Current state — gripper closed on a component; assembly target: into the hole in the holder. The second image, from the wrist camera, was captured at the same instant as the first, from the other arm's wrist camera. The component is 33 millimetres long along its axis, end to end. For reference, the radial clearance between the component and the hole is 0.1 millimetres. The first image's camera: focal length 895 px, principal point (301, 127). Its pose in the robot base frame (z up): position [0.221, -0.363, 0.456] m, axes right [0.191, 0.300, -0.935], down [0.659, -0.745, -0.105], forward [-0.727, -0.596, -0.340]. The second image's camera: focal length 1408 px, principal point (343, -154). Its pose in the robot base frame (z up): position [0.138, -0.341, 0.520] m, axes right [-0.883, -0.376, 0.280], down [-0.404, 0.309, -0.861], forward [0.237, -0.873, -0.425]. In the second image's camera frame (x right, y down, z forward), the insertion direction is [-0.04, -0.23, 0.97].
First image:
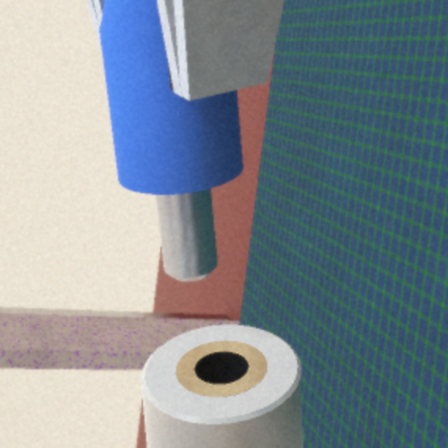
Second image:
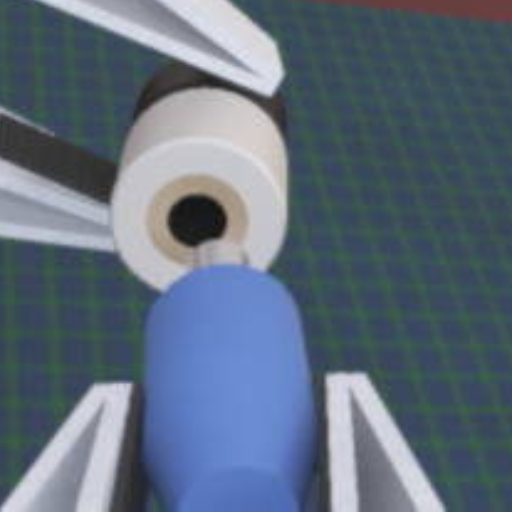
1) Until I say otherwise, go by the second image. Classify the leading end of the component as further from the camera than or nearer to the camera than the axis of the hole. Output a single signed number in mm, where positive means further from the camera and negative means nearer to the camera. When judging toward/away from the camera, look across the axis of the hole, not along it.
-2

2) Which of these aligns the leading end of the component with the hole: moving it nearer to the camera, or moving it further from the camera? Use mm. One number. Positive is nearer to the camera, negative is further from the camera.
-2

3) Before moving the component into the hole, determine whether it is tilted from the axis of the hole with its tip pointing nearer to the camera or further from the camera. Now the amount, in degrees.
further, 1°

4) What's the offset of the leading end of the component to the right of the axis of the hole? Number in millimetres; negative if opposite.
2

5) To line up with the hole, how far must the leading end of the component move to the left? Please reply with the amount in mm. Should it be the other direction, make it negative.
2

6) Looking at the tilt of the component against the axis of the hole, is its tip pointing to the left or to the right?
left
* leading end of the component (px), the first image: (191, 273)
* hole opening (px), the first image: (221, 367)
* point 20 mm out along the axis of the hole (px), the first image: (213, 196)
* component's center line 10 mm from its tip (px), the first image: (182, 181)
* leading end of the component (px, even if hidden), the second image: (217, 263)
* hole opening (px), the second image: (197, 221)
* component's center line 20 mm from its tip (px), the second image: (228, 402)
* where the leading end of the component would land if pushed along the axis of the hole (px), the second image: (223, 205)
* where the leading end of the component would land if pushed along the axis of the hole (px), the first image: (197, 360)
